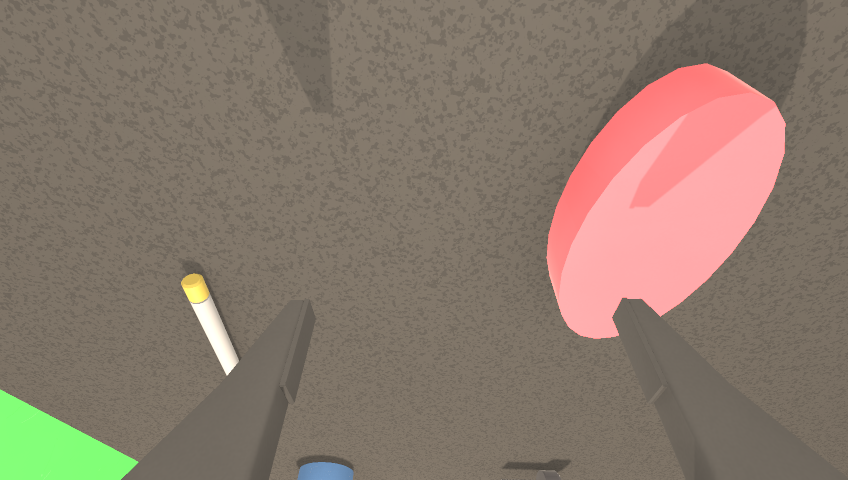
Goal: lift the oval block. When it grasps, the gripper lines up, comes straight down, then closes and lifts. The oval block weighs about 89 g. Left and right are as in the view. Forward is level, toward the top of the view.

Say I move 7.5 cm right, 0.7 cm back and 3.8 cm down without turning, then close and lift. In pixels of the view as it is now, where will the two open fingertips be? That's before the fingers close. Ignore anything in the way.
(530, 243) and (771, 241)

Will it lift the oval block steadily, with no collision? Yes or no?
Yes

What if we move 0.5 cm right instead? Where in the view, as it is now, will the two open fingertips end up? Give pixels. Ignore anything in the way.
(329, 308) and (633, 307)
